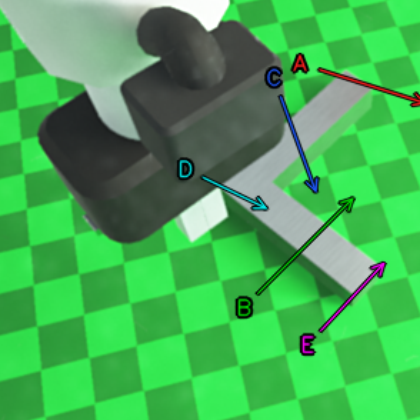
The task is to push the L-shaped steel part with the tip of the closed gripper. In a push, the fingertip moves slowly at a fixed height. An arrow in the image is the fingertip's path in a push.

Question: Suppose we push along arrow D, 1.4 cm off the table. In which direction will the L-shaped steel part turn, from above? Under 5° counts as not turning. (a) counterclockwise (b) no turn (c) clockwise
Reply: a
